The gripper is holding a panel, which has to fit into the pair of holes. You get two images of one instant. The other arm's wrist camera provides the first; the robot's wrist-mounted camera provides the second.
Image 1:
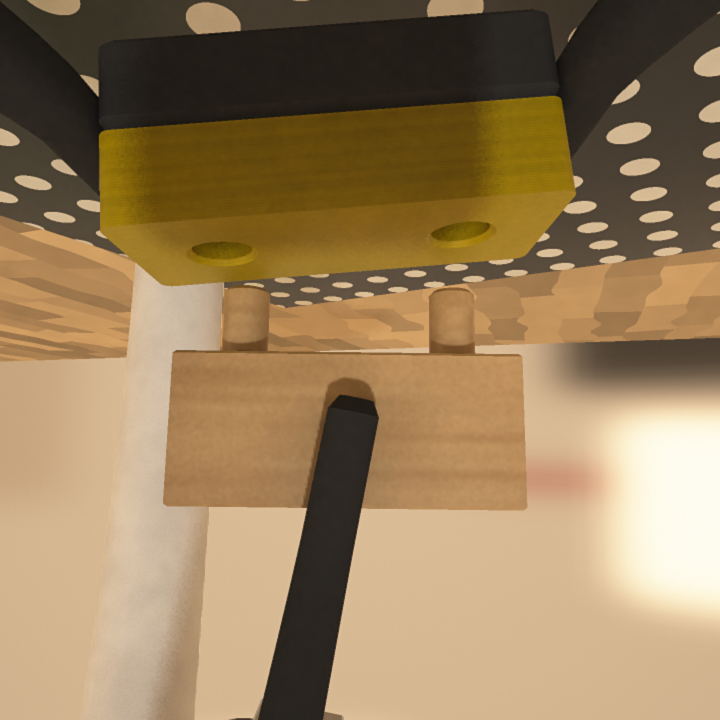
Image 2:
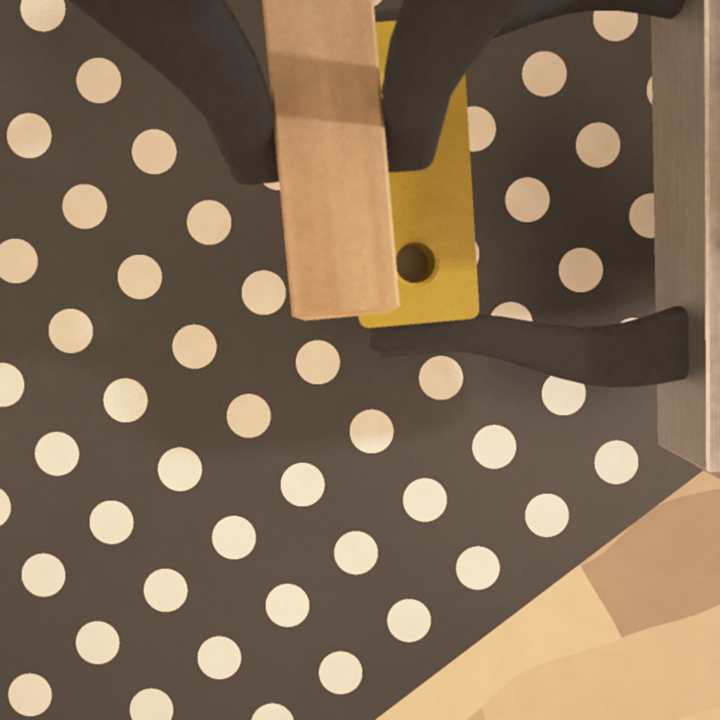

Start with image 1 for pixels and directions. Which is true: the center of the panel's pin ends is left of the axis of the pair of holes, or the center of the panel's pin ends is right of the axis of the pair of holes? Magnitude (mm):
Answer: 0.5 mm right

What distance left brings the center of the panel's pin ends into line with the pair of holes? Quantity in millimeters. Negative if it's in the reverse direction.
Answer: 0.5

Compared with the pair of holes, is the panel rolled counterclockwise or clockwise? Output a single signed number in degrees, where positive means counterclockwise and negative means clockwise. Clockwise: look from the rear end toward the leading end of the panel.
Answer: 0.0

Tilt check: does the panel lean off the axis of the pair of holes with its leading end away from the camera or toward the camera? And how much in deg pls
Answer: 0.3° toward

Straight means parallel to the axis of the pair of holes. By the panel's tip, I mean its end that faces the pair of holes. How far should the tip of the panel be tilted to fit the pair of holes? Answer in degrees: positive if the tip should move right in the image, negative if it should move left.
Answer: -5.5°

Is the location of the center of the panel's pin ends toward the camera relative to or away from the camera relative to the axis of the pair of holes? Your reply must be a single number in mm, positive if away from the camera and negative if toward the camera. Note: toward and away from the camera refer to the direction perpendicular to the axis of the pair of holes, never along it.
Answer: 13.5

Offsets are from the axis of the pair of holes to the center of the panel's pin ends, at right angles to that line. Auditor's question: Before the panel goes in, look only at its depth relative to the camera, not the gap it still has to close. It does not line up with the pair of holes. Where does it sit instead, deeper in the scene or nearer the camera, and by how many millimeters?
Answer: Deeper in the scene, 13.5 mm

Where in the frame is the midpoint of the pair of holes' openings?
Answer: (342, 245)

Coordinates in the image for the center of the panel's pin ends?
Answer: (349, 291)

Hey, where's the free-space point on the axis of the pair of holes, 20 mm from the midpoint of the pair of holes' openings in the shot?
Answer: (355, 400)

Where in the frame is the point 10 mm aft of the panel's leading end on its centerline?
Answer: (348, 356)

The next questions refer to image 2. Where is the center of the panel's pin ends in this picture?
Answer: (335, 184)

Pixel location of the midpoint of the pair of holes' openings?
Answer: (409, 177)

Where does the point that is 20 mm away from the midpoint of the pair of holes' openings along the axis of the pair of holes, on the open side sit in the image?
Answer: (424, 153)

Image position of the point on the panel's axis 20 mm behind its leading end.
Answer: (331, 147)

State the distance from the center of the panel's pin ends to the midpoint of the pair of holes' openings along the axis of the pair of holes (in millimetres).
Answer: 2.3

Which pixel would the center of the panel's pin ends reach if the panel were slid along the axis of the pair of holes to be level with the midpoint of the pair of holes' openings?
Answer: (335, 186)

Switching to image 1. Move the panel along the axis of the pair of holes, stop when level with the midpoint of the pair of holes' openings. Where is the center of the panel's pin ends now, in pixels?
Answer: (348, 276)
